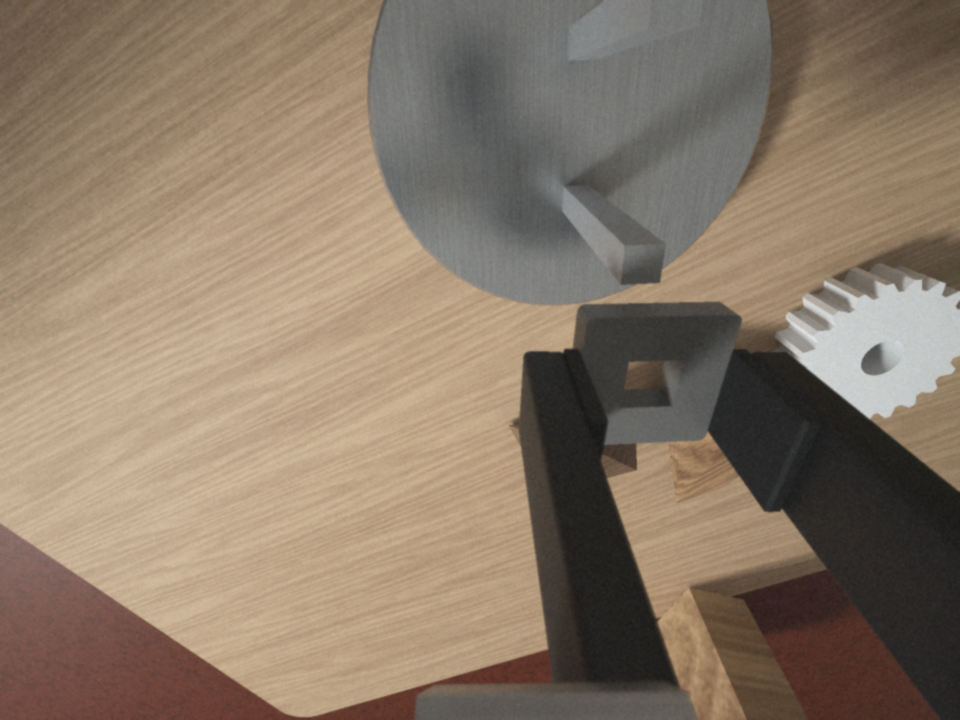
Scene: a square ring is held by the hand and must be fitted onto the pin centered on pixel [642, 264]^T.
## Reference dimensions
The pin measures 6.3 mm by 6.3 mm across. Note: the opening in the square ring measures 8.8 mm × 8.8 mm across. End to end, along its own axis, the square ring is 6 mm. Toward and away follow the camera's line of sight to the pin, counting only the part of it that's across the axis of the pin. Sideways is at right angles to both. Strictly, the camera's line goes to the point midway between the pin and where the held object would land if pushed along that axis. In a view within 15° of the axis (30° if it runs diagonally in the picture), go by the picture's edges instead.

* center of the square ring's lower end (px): (638, 367)
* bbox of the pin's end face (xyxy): [620, 243, 666, 285]
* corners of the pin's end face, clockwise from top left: (624, 245), (666, 243), (660, 283), (620, 285)
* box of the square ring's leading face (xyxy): [562, 300, 724, 426]
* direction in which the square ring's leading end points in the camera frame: [-0.08, -0.49, 0.87]
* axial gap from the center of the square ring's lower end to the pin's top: 1.8 mm
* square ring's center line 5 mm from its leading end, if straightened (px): (647, 383)

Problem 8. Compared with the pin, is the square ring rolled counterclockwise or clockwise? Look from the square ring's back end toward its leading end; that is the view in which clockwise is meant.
clockwise

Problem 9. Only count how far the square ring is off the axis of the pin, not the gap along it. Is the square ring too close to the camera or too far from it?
Too far

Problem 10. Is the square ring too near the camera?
No

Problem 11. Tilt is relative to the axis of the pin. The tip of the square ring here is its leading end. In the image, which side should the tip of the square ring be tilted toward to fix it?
Right

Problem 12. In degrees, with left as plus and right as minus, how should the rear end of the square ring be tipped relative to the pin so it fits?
+3°
